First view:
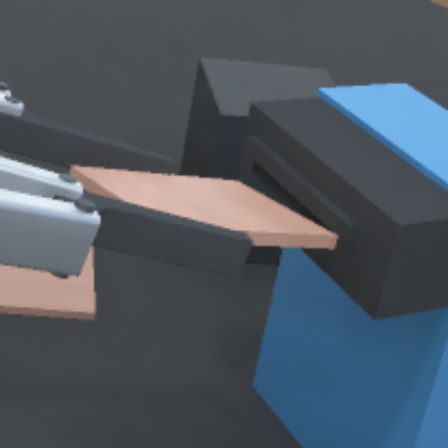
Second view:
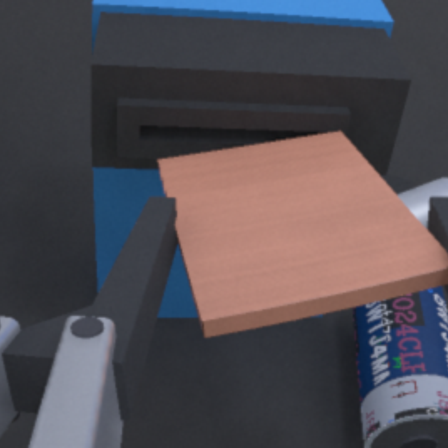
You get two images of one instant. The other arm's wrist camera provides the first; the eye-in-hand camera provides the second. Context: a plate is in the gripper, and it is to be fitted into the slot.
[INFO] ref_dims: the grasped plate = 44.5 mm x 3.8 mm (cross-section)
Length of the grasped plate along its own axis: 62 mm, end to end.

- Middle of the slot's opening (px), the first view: [290, 201]

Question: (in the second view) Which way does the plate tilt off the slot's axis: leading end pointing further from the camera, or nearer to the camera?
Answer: Further

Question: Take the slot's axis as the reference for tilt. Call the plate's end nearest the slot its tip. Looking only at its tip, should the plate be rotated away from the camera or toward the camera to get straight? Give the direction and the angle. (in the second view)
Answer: Toward the camera, 11.9°
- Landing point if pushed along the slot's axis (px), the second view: [249, 140]
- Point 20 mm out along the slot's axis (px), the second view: [240, 189]
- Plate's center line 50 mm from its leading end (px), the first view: [149, 203]
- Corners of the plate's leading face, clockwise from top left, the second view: [158, 159], [340, 130], [340, 145], [160, 174]

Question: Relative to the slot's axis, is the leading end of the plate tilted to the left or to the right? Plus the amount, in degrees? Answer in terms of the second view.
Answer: Left, 8.7°

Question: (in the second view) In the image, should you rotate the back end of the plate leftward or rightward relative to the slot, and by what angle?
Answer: Leftward, 8.7°
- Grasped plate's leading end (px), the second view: [251, 152]
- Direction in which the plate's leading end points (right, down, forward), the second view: [-0.28, -0.32, 0.90]
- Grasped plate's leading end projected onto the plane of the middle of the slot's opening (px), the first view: [297, 211]
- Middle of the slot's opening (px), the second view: [233, 136]
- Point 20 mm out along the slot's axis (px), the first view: [233, 208]
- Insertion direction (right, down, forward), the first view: [0.90, -0.06, 0.44]

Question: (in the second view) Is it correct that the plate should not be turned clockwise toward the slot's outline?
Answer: No

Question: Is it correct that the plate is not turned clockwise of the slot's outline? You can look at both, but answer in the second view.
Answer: Yes
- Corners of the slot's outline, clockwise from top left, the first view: [253, 159], [335, 233], [332, 247], [250, 172]
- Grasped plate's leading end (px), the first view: [283, 213]

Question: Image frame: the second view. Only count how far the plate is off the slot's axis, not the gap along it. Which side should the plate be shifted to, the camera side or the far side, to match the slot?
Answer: The camera side, 2 mm.

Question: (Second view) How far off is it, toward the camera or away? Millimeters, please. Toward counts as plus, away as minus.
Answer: -2 mm

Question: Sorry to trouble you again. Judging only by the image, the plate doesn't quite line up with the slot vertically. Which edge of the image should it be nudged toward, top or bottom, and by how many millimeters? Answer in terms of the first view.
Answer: Top, 3 mm

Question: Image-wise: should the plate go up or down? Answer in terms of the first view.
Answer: Up
